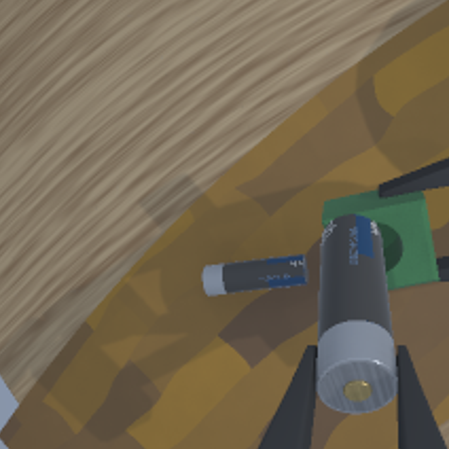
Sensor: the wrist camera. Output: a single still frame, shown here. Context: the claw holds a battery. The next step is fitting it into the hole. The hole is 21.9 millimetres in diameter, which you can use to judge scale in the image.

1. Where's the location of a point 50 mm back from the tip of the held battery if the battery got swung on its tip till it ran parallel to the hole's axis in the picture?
(352, 314)

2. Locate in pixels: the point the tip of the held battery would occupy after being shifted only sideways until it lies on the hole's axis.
(374, 259)

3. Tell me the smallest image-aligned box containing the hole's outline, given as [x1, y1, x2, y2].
[344, 222, 403, 274]

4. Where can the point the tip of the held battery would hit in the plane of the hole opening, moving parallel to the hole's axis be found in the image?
(351, 229)

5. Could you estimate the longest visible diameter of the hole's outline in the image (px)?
59 px

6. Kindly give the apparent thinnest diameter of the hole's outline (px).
52 px

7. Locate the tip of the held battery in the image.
(351, 239)

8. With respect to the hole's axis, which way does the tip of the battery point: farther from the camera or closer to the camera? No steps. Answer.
Closer

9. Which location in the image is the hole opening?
(373, 249)

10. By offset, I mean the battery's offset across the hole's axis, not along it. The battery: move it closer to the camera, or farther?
Farther

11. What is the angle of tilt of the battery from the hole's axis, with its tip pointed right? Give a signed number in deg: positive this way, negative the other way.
-1

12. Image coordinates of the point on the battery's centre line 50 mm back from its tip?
(355, 335)
